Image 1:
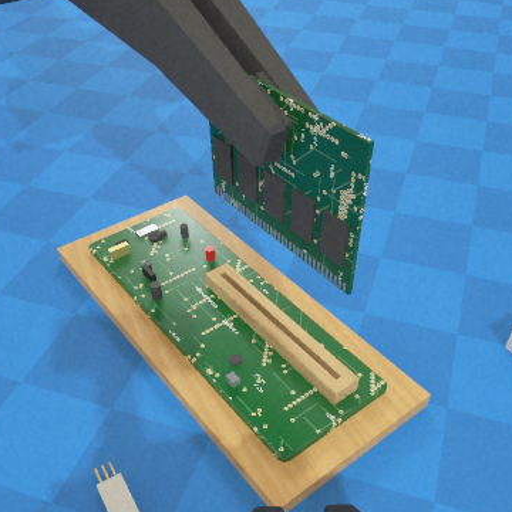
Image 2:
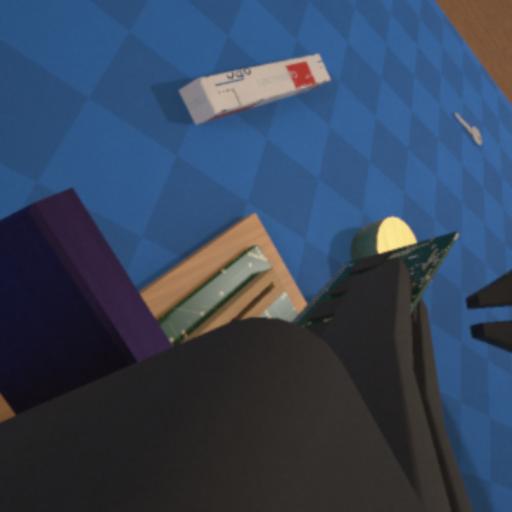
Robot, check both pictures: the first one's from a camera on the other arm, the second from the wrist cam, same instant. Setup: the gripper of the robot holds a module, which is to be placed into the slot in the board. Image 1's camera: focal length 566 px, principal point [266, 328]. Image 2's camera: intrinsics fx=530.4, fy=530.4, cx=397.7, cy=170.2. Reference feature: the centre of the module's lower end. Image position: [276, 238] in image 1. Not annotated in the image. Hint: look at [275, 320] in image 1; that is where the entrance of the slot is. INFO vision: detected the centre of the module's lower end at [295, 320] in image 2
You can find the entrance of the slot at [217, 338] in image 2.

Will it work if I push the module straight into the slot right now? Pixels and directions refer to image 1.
Yes. It's lined up and straight, so push it straight in.
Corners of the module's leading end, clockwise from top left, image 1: [216, 194], [220, 192], [348, 290], [344, 293]
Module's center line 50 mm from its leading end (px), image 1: [278, 95]
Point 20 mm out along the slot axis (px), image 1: [275, 283]
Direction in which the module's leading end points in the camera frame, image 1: [0.00, 0.69, 0.73]
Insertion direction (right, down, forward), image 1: [0.00, 0.69, 0.73]
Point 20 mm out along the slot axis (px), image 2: [252, 329]
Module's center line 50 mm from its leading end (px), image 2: [418, 292]
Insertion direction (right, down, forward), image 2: [-0.81, 0.30, 0.50]
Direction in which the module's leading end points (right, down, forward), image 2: [-0.81, 0.30, 0.50]
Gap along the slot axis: 41.2 mm
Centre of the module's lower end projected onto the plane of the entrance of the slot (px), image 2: [217, 338]
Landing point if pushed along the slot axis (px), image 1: [275, 320]
